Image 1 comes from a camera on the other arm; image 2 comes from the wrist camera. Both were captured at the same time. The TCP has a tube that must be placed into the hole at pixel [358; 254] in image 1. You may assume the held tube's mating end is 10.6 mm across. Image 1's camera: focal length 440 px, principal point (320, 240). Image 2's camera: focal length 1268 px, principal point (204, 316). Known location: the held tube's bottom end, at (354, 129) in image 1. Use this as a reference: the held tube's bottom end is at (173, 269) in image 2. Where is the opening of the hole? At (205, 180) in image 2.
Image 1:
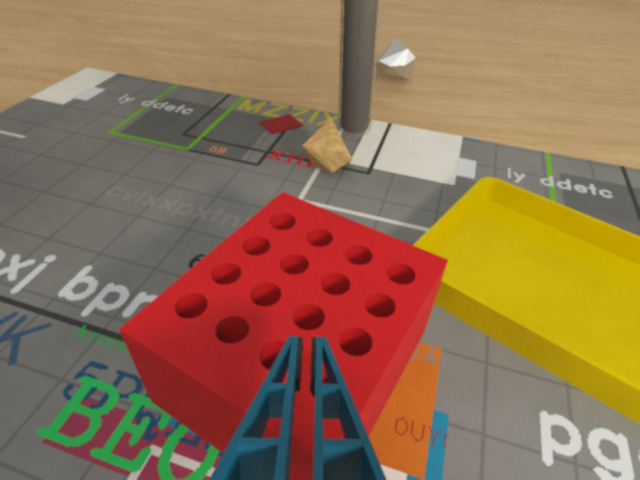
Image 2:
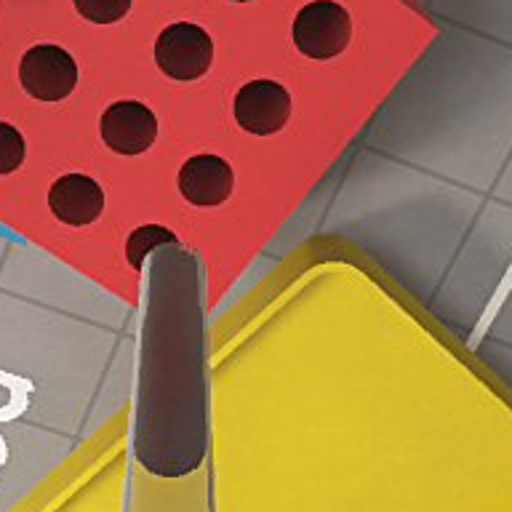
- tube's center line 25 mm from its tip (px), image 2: (172, 335)
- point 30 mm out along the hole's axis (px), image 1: (366, 198)

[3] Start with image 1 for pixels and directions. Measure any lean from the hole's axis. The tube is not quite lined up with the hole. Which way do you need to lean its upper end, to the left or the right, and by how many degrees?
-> To the right, 3°

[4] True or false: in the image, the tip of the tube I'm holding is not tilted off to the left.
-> True
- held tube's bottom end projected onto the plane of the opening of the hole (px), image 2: (181, 143)

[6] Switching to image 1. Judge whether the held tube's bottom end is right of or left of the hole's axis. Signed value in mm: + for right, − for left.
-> -7
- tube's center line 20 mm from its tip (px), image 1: (357, 66)
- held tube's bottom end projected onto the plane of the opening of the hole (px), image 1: (340, 263)

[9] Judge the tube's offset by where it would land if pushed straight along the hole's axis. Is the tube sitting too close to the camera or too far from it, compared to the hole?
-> Too close

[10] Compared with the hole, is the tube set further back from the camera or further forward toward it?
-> Further forward
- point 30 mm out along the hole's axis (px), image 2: (205, 238)
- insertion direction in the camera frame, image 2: [0.00, -0.46, 0.89]
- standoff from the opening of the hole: 61 mm

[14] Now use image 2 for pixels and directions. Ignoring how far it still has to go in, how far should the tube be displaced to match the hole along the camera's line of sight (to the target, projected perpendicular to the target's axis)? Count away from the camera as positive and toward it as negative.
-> +8 mm
